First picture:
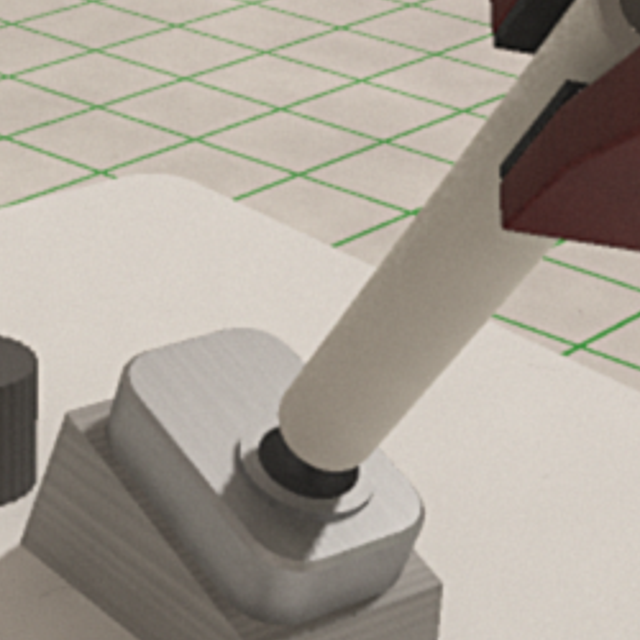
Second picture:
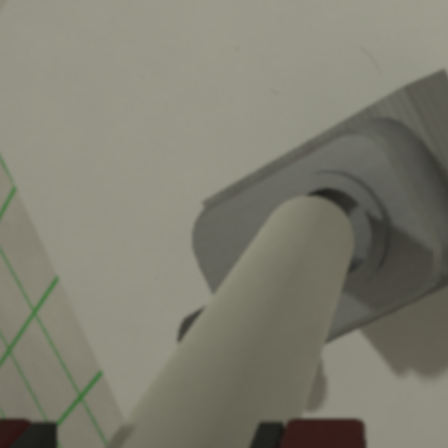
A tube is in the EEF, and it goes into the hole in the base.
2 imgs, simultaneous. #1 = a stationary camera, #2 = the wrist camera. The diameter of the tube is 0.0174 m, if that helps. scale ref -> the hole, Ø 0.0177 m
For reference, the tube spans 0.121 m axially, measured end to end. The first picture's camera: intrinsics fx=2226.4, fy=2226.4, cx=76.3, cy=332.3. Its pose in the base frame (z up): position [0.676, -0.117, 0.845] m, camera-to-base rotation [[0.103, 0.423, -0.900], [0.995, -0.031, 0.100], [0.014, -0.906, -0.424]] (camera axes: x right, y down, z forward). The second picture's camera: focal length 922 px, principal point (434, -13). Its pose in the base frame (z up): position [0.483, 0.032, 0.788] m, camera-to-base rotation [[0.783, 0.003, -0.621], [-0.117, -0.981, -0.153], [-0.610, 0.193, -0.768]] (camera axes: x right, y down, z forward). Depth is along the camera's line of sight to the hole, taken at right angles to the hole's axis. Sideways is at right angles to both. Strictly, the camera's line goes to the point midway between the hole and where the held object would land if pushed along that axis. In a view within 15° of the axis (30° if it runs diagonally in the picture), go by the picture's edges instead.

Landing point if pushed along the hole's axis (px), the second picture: (331, 228)
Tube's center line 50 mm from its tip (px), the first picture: (440, 283)
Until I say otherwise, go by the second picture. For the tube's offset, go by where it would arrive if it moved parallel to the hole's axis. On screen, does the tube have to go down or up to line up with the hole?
Down
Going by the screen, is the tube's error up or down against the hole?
The error is up on the screen.
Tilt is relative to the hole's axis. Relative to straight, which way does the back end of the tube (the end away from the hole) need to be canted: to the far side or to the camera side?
Far side
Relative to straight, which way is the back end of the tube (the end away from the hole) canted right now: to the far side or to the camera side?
Camera side
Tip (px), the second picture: (308, 241)
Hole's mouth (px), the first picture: (308, 460)
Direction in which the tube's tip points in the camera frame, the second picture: [0.00, 0.00, 1.00]
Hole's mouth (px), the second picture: (331, 232)
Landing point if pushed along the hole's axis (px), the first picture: (313, 461)
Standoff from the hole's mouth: 9.4 mm
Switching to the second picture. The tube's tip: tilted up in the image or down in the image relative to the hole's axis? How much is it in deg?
Up, 10°
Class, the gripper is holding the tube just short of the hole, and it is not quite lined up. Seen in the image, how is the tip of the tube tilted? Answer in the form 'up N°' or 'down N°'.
up 10°
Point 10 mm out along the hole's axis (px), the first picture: (325, 418)
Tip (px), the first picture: (328, 422)
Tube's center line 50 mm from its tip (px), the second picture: (258, 342)
